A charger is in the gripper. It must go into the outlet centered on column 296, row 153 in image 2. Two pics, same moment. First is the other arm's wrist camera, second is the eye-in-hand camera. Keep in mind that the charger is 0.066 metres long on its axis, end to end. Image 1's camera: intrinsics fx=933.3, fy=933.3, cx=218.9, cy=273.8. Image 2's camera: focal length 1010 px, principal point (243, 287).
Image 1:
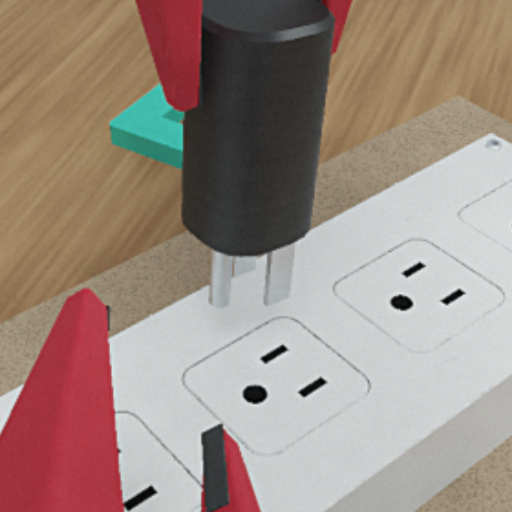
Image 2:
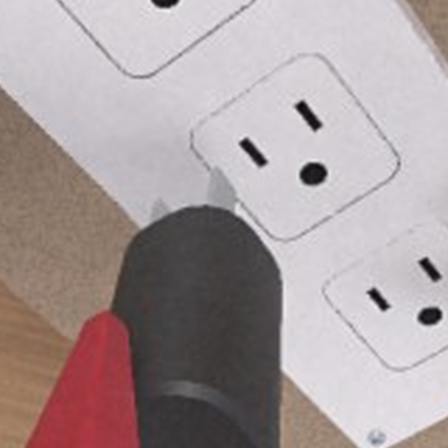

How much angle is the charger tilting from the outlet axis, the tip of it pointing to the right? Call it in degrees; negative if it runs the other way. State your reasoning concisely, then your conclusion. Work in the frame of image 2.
Tip at (211, 216)
50 mm back along its center line: (187, 389)
If it were straight, that would be at (221, 404)
The difference has a component of 31.1 px to the left
At about 6.86 px/mm, that's 31.1 / 6.86 = 4.5 mm
Its tail end leans asin(4.5 / 50) = 5° that way, so its tip points to the right
Answer: +5

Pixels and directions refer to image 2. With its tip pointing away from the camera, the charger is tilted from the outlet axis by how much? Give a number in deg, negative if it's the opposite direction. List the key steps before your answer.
If it were straight, the charger would be seen about 33° from end-on
It's seen about 30° from end-on
Its tail end leans 33 - 30 = 3° nearer to the camera, so its tip points further from the camera
Answer: +3

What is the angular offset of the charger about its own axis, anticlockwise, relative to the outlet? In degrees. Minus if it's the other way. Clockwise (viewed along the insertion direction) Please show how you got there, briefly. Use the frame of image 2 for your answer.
Across its tip, its midline runs from (179, 233) to (243, 198)
Matched to the outlet, that would run from (181, 235) to (241, 197)
So it's rolled about 4° clockwise
Answer: -4

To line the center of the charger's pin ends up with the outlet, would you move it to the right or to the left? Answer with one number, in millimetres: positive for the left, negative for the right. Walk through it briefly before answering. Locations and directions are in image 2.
Tip at (211, 216), outlet at (296, 153)
Gap along the axis ≈ 10.6 mm
Pushed straight in, it lands at (209, 186)
Its miss has a component of 90.3 px to the left
Scale that way ≈ 5.2 px/mm
Offset = 90.3 / 5.2 = 17.4 mm
Answer: -17.4

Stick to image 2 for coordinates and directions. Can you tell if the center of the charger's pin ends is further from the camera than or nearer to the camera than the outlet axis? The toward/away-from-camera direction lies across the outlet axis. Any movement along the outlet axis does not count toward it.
Further

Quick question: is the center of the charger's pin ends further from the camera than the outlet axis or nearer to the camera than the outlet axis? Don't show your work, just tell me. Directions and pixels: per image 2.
Further
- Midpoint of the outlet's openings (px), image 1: (275, 381)
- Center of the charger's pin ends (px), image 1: (240, 294)
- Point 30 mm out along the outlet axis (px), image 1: (279, 279)
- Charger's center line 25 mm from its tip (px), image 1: (247, 199)
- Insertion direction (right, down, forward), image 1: [0.01, 0.75, 0.66]
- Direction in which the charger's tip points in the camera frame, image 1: [-0.04, 0.81, 0.59]
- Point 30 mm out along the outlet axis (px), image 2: (313, 243)
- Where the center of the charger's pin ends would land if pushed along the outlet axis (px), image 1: (240, 328)
